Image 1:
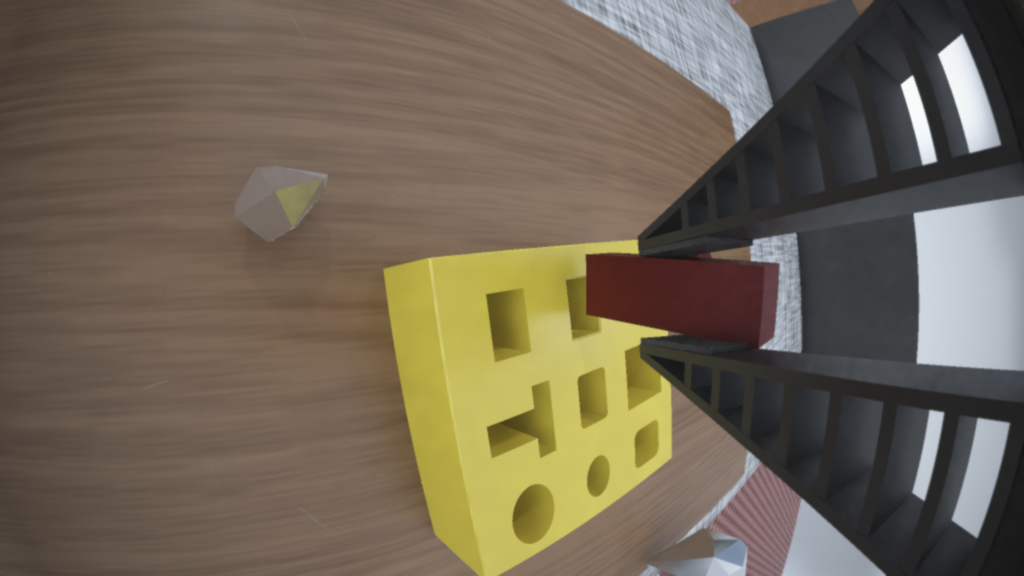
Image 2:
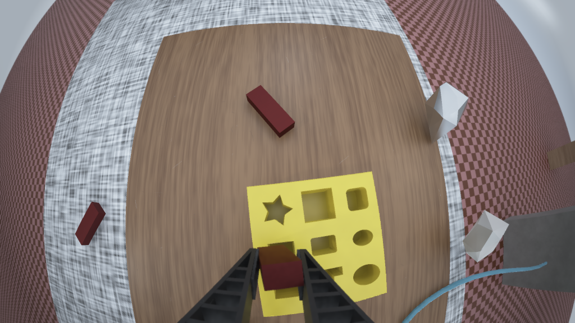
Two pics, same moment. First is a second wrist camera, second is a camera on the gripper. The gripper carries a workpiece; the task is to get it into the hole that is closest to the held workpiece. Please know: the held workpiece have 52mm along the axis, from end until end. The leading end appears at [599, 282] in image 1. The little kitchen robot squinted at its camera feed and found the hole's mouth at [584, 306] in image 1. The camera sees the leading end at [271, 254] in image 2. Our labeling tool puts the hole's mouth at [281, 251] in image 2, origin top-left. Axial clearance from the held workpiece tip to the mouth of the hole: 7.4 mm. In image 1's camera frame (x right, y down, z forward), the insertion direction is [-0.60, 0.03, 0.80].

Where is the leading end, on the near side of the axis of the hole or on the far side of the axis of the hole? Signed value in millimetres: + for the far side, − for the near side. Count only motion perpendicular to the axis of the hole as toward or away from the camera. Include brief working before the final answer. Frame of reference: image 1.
Leading end at [599, 282], hole at [584, 306]
Gap along the axis ≈ 7.4 mm
Pushed straight in, it lands at [581, 283]
Its miss has a component of 2.4 px to the near side
Scale that way ≈ 2.18 px/mm
Offset = 2.4 / 2.18 = 1.1 mm
=> -1.1

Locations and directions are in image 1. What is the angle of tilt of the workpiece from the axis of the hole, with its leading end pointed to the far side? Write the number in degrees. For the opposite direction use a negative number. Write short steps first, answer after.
If it were straight, the workpiece would be seen about 50° from end-on
It's seen about 49° from end-on
Its back end leans 50 - 49 = 1° to the near side, so its leading end points to the far side
=> 1

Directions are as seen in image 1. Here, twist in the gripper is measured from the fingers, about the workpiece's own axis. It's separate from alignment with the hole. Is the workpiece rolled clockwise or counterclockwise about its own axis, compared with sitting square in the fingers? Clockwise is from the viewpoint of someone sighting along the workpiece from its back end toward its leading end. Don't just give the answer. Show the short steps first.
Across its leading end, its midline runs from [599, 311] to [599, 253]
Square in the fingers, that would run from [597, 312] to [601, 253]
So it's rolled about 6° counterclockwise
=> Counterclockwise

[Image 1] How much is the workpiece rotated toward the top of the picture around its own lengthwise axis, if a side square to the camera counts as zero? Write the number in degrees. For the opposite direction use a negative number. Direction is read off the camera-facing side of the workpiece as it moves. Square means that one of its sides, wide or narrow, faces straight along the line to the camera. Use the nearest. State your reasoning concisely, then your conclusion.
Across its leading end, its midline runs from [599, 311] to [599, 253]
Square to the camera, that would run from [596, 312] to [603, 253]
So it's rolled about 10° toward the bottom of the picture
=> -10

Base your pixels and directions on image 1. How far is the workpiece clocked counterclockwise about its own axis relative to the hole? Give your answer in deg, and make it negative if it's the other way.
-1

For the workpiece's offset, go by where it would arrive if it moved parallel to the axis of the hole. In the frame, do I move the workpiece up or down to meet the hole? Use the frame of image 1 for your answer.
down

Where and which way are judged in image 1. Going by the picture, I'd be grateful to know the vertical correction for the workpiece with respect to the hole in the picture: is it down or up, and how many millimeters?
Down, 7.1 mm
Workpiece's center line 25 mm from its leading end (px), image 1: [671, 291]
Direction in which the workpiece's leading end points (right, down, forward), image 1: [-0.59, -0.10, 0.80]
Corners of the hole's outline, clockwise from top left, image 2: [267, 244], [293, 241], [295, 258], [269, 261]
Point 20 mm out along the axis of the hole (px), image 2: [282, 256]
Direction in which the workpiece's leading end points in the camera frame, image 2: [-0.17, 0.25, 0.95]
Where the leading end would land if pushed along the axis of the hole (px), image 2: [271, 253]
